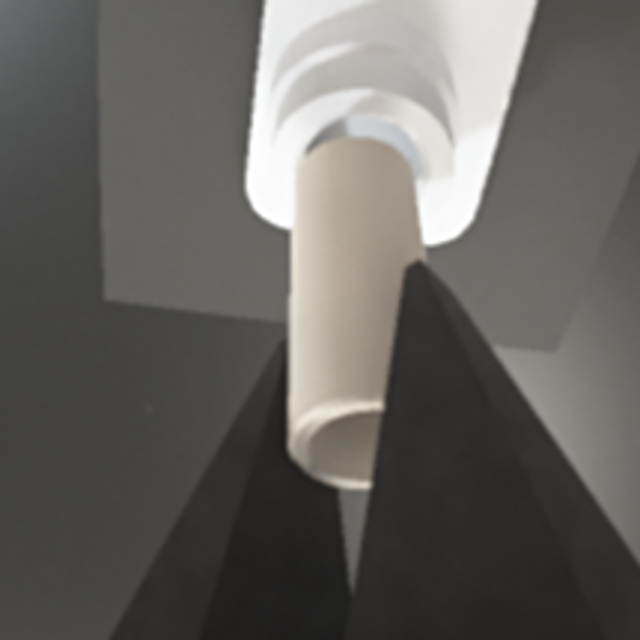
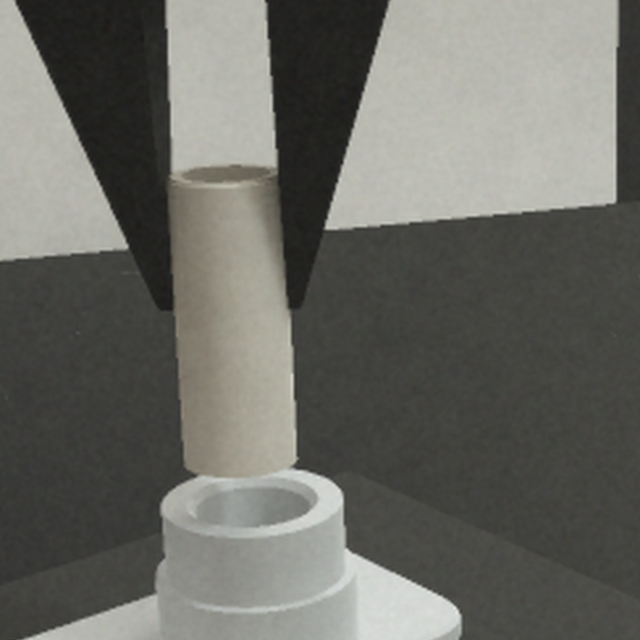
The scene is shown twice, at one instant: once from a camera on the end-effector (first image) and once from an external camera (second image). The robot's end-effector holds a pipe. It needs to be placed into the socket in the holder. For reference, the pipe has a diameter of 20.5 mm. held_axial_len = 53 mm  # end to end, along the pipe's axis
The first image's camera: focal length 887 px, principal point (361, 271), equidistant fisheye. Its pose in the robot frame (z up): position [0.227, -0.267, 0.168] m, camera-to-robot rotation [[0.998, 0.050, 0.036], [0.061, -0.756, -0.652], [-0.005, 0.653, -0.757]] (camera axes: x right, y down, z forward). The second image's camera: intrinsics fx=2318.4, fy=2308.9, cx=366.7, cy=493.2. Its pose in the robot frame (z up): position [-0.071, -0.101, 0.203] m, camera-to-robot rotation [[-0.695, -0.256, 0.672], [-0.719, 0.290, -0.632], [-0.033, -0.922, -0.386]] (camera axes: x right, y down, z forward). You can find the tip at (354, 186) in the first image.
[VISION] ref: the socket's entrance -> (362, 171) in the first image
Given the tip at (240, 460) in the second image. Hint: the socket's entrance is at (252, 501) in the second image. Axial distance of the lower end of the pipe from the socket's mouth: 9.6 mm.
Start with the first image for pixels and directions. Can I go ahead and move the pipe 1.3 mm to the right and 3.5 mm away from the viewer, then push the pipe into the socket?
No. Swing the pipe's rear end 3 degrees to the left and 3 degrees toward the viewer, pivoting on its tip. Then make that move, and push it straight in.

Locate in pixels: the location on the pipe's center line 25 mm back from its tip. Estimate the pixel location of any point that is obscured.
(360, 291)

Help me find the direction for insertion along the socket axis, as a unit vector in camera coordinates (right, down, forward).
[0.01, -0.65, 0.76]

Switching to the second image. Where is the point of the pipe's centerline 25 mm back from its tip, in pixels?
(233, 328)

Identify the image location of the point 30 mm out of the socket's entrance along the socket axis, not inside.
(243, 348)

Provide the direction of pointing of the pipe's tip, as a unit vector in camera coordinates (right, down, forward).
[0.03, 0.95, 0.32]

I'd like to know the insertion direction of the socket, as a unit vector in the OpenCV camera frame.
[0.03, 0.92, 0.39]

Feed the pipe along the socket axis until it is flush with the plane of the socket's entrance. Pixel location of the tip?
(243, 508)

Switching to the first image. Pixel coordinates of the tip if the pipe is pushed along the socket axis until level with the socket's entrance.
(354, 155)

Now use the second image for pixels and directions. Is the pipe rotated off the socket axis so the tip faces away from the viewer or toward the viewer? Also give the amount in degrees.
4 degrees toward

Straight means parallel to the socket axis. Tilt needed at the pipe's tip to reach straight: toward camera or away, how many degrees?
Away, 4°

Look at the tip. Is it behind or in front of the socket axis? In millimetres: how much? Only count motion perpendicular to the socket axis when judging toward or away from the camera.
3.3 mm in front

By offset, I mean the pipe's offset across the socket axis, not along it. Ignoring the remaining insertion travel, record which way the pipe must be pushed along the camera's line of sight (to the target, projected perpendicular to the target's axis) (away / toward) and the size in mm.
Away, 3.3 mm
